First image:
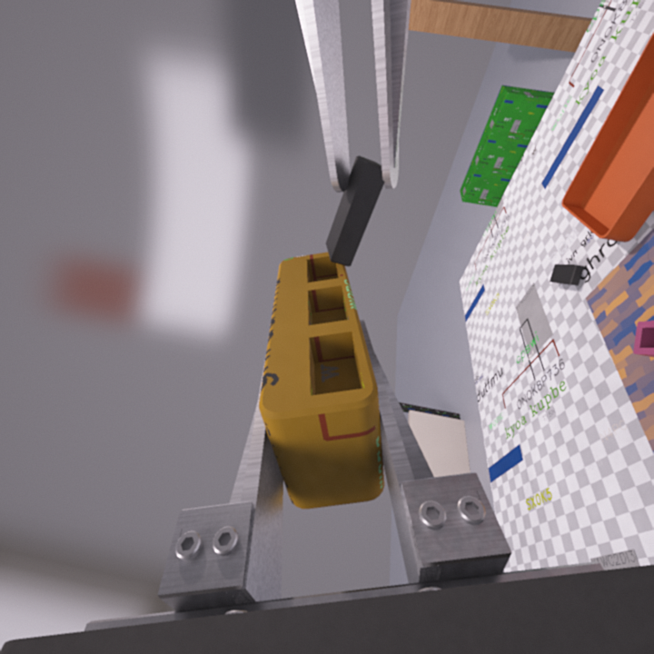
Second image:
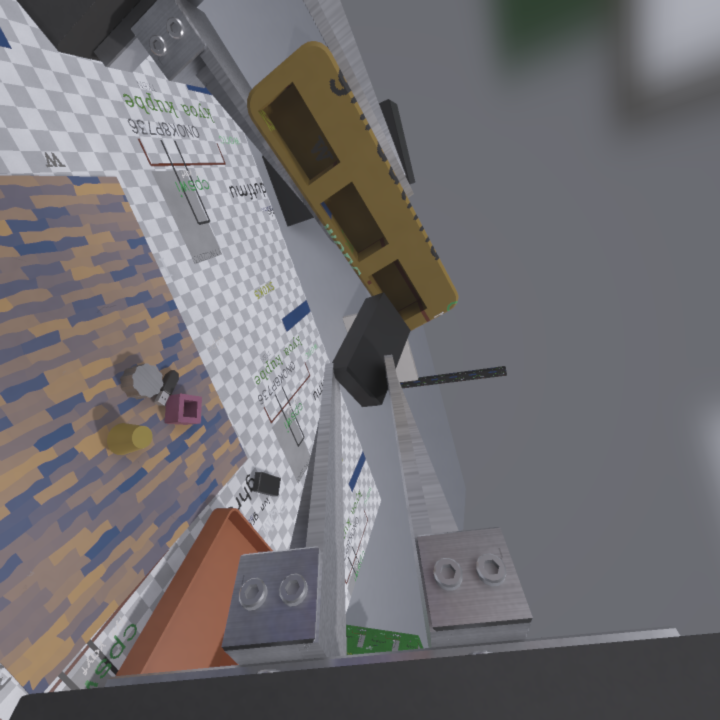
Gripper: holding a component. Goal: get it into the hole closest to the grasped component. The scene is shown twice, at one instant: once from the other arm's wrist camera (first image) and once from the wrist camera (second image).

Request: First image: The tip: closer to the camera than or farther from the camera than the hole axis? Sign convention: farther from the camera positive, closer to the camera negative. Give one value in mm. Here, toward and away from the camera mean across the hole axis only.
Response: 5

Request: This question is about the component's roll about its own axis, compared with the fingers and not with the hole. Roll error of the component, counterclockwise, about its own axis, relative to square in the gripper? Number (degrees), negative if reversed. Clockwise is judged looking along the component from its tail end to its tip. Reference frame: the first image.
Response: 29

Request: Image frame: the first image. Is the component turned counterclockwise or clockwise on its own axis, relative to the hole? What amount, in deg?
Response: counterclockwise, 2°

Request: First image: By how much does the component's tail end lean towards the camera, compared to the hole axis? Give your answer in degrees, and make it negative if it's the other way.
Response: -1

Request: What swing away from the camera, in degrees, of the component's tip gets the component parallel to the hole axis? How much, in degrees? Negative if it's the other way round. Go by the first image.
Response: 1

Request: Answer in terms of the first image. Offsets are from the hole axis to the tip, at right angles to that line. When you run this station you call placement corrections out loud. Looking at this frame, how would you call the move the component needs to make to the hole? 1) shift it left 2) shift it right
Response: 1

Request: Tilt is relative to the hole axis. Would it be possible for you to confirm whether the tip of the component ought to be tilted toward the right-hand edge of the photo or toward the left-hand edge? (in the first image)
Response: It ought to be tilted toward the right-hand edge.
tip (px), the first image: [336, 255]
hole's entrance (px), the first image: [322, 268]
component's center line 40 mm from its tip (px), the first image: [368, 172]
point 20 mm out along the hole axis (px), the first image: [316, 227]
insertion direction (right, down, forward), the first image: [0.14, 0.83, 0.54]
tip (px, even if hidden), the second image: [389, 313]
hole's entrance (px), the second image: [398, 293]
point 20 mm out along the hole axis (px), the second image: [404, 314]
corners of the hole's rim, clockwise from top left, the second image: [367, 276], [398, 258], [427, 308], [398, 323]
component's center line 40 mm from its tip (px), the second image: [358, 380]
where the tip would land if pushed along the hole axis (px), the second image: [388, 309]
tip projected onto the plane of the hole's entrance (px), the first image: [337, 261]

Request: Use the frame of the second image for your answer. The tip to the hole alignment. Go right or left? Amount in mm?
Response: right, 6 mm

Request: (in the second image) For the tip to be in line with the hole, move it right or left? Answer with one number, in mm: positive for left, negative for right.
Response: -6
